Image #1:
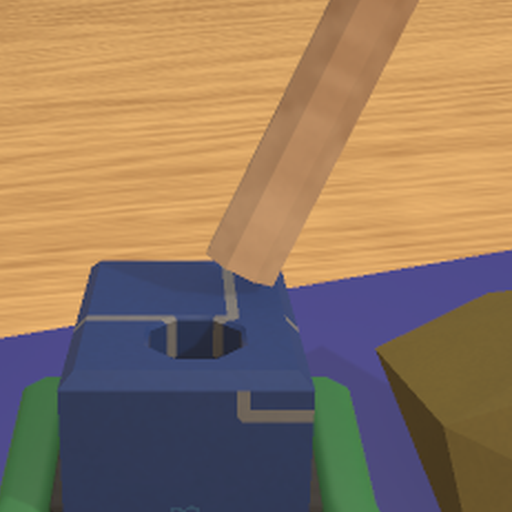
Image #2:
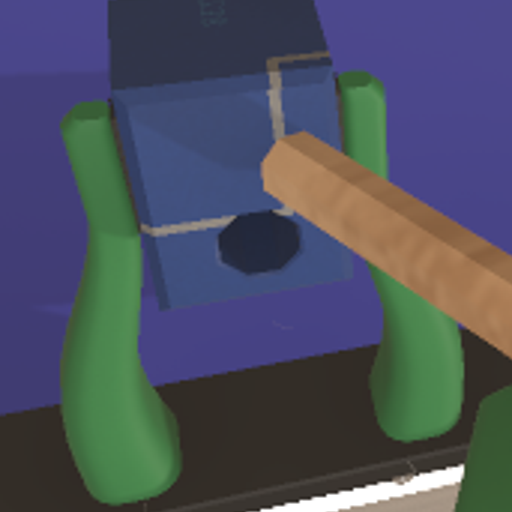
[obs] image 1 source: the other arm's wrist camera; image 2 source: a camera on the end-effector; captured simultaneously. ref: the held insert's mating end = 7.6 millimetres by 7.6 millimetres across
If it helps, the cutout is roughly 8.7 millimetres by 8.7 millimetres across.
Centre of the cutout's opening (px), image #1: (195, 335)
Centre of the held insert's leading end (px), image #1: (239, 267)
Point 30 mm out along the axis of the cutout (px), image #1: (196, 5)
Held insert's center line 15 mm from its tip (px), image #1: (304, 138)
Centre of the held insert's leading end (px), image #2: (294, 166)
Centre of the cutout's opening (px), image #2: (259, 245)
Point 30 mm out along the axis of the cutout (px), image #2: (293, 435)
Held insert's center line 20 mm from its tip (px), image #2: (405, 238)
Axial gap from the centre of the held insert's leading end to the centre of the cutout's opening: 2 mm
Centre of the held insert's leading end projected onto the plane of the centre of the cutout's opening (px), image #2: (291, 154)
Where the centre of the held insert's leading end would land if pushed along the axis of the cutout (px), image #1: (239, 288)
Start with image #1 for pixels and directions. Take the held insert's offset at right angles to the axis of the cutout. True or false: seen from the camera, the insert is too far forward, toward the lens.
False
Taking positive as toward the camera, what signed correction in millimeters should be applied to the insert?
+12 mm
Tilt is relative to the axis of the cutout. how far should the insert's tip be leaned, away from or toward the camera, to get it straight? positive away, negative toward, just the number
+8°
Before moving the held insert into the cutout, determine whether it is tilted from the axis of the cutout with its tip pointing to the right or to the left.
Left
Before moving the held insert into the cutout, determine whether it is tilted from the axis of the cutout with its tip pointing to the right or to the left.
Left
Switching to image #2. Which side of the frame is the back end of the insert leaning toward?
Right
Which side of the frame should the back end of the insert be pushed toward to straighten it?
Left
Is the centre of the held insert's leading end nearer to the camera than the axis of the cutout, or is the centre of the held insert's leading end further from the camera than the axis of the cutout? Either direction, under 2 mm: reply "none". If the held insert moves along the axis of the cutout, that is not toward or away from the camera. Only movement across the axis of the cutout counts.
Nearer
